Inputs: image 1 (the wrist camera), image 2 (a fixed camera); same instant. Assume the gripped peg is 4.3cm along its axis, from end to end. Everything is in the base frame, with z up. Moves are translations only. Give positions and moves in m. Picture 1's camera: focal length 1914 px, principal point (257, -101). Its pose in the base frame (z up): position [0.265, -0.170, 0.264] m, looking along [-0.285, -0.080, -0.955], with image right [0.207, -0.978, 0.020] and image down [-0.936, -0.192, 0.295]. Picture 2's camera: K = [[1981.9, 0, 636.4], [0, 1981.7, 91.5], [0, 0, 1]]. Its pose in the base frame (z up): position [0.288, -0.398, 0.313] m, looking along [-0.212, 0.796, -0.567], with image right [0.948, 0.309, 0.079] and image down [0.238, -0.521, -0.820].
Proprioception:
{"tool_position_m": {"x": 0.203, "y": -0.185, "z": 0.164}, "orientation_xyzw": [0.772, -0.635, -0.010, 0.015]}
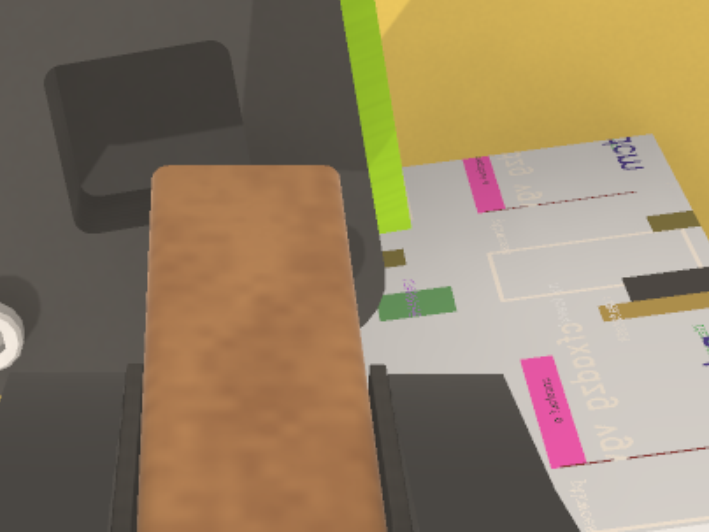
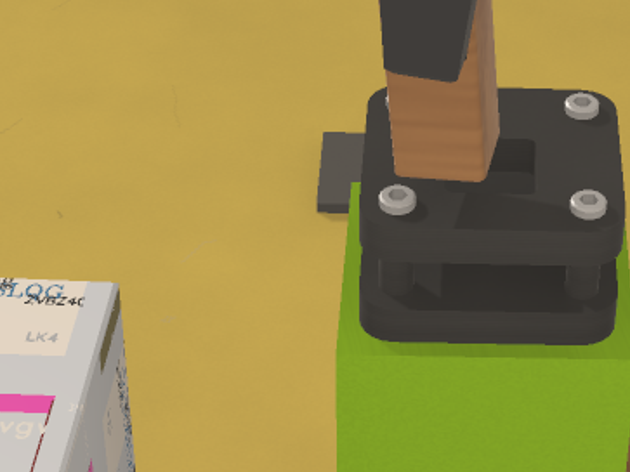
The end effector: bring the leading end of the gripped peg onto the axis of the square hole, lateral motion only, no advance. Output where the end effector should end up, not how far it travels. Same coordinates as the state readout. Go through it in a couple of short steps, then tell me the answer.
Now at {"x": 0.203, "y": -0.185, "z": 0.164}
Move by {"x": 0.004, "y": 0.008, "z": 0.000}
x: 0.203 + 0.004 = 0.207
y: -0.185 + 0.008 = -0.177
z: 0.164 + 0.000 = 0.164
Answer: {"x": 0.207, "y": -0.177, "z": 0.164}
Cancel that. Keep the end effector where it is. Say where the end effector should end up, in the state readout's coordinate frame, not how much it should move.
{"x": 0.203, "y": -0.185, "z": 0.164}
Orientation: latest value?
[0.772, -0.635, -0.010, 0.015]
